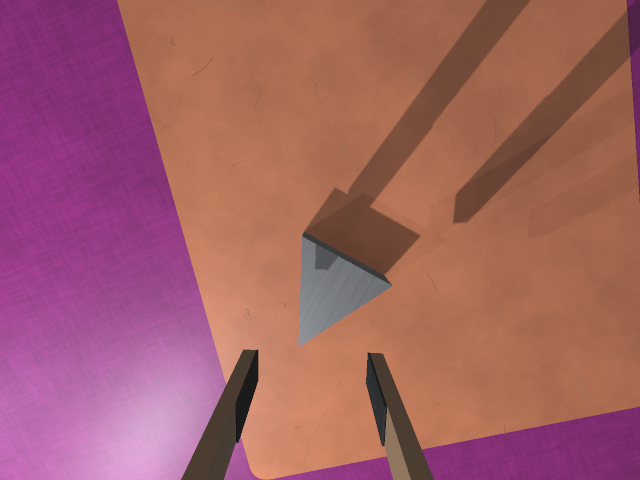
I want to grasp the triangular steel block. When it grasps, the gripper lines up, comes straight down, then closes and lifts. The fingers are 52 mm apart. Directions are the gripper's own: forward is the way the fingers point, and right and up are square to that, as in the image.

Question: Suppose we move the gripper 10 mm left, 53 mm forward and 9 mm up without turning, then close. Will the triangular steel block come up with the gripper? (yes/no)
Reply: no

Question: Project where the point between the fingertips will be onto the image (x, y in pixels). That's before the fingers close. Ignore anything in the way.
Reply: (298, 307)
